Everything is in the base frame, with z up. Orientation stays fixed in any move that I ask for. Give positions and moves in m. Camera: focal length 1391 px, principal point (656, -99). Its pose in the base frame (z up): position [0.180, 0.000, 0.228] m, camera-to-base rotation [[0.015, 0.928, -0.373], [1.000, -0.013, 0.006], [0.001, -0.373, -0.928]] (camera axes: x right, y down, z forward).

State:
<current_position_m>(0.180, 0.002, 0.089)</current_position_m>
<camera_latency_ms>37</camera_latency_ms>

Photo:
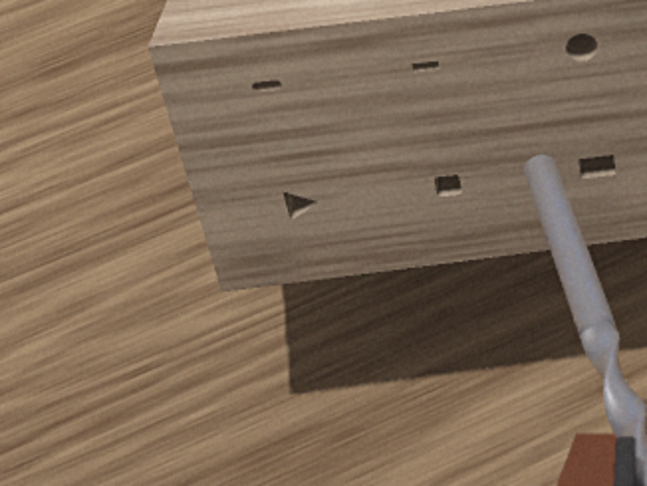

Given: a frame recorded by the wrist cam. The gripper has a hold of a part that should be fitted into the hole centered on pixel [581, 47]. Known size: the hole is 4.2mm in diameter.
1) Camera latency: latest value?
37 ms

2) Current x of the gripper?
0.180
